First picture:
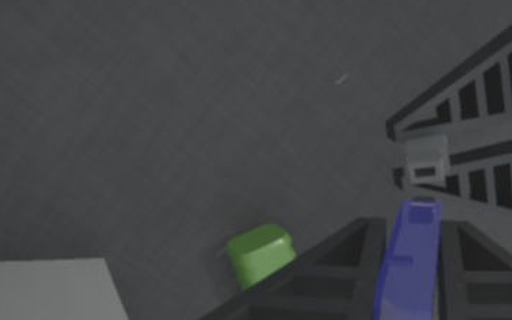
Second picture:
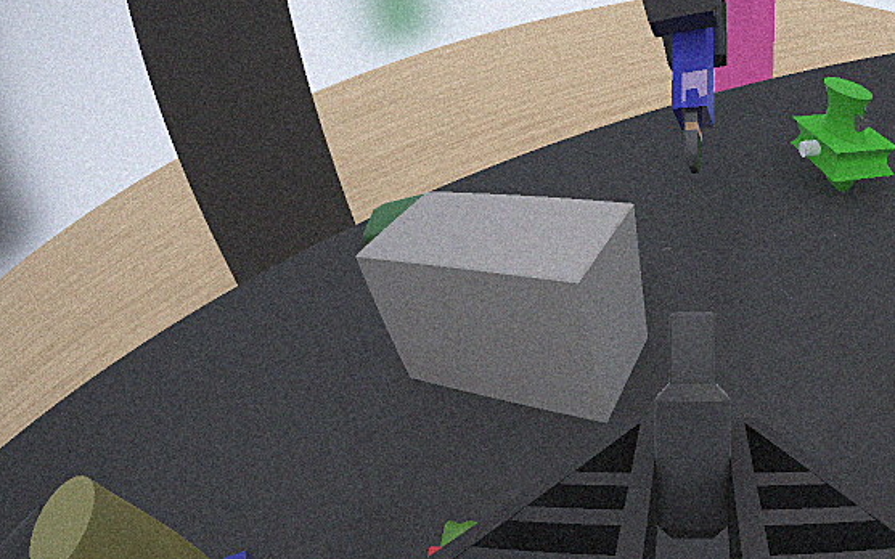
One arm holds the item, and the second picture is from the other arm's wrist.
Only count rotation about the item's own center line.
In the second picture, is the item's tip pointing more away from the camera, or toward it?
Toward

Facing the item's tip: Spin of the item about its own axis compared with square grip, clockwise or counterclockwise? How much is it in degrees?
0 degrees

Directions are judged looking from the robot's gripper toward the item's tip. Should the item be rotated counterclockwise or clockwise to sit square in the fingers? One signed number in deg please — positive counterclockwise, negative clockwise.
0

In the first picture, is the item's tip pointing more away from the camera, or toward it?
Away
